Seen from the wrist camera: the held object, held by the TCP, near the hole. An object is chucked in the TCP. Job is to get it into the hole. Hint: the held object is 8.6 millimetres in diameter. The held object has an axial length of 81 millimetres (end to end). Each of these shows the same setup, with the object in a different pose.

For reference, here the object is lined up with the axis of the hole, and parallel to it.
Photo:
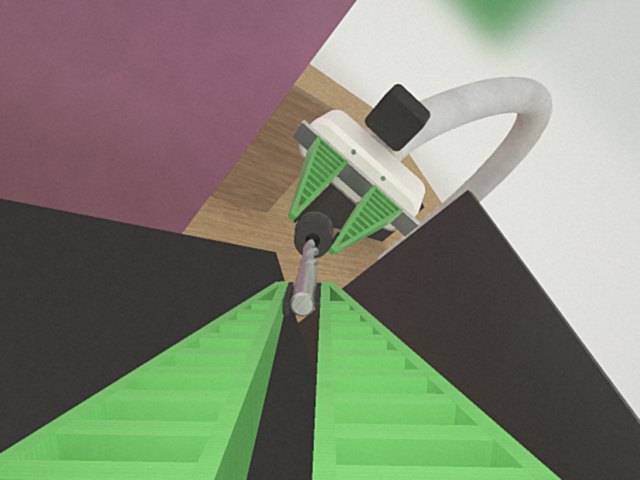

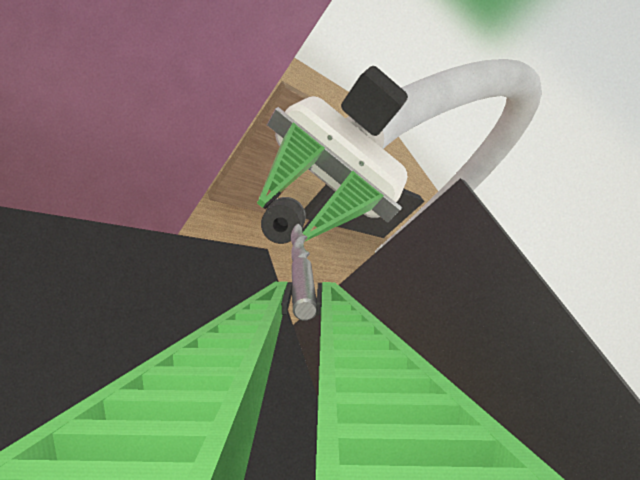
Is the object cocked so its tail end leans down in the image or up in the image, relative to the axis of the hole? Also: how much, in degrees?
down, 8°

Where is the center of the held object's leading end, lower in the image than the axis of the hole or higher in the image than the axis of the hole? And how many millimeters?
lower, 2 mm

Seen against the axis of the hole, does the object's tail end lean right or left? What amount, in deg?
right, 6°

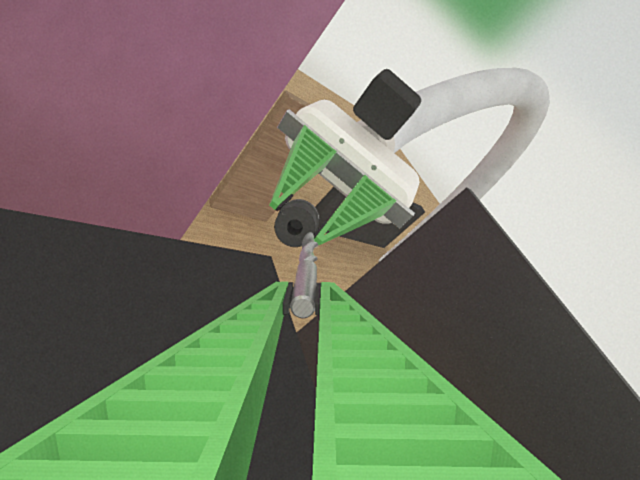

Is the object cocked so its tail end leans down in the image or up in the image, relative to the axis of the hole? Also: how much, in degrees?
down, 5°

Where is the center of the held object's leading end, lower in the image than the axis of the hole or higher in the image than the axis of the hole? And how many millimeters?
lower, 6 mm

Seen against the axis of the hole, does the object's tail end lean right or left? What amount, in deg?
0°

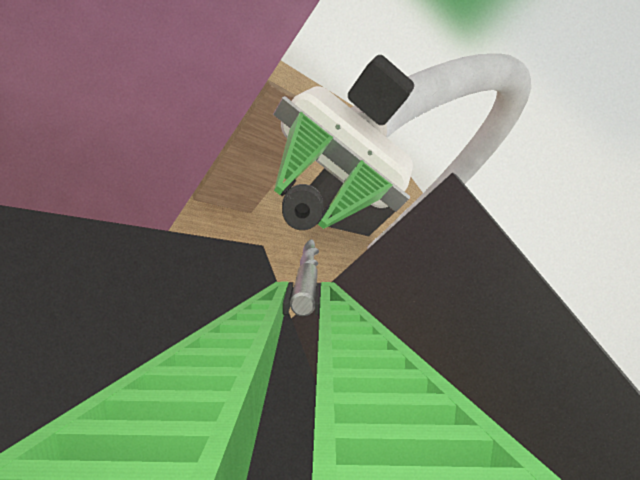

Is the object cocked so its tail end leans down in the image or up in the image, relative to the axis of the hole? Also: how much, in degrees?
0°

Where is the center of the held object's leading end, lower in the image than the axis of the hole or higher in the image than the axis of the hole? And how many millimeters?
lower, 19 mm

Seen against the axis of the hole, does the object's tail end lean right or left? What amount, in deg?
left, 3°

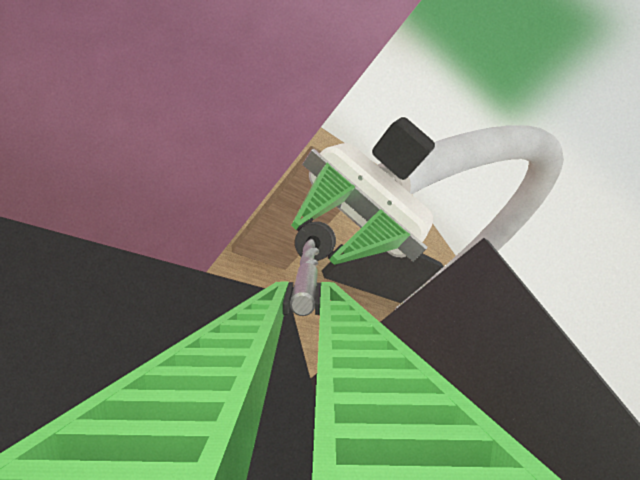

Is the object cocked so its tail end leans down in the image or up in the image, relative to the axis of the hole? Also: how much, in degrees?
down, 10°

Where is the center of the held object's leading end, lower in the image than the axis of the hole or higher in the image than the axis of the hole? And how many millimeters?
lower, 1 mm

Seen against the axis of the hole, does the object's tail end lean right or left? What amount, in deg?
right, 3°

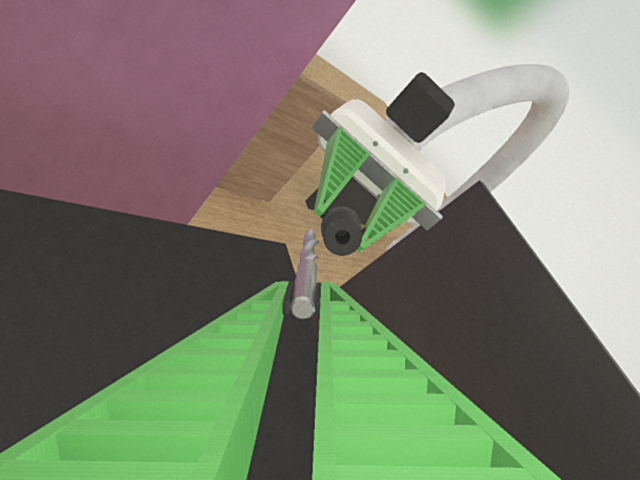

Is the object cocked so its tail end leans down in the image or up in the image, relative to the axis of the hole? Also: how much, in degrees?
down, 3°

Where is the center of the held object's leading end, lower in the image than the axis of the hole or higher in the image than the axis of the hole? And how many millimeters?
higher, 3 mm

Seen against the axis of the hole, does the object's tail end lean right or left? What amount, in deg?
0°
